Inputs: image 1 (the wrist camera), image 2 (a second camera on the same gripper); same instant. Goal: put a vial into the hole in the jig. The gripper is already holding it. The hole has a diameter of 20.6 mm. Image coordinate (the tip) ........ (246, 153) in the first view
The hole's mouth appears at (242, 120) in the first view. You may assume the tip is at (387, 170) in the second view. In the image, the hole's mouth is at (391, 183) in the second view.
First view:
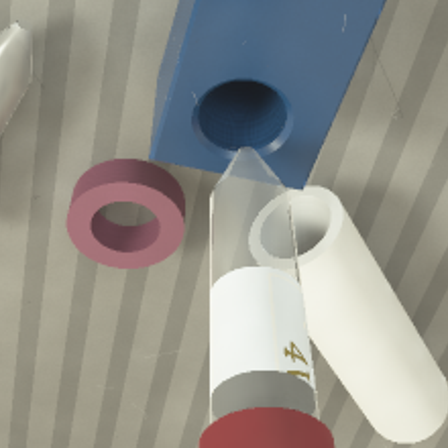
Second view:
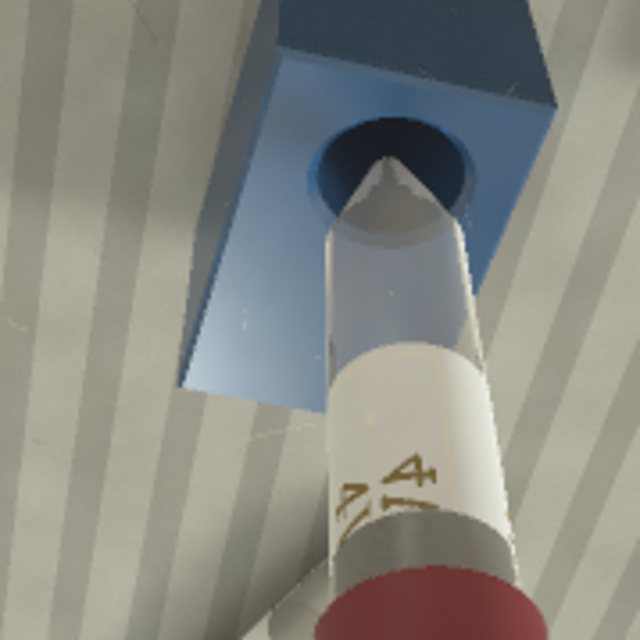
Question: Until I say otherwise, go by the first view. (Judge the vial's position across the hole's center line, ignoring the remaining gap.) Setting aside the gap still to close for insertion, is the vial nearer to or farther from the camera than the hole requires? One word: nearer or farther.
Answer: farther
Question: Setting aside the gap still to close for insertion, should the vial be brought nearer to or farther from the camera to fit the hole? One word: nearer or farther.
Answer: nearer
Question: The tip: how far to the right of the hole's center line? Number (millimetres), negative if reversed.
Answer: 0
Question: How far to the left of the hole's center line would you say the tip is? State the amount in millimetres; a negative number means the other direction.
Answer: 0
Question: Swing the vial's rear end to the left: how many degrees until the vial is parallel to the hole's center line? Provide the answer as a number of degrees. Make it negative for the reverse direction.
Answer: 0
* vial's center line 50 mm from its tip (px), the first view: (260, 353)
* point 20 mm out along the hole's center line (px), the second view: (400, 289)
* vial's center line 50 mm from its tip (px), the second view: (416, 494)
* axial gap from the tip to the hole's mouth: 4 mm
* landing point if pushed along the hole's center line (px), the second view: (386, 149)
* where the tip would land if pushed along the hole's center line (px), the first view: (245, 141)
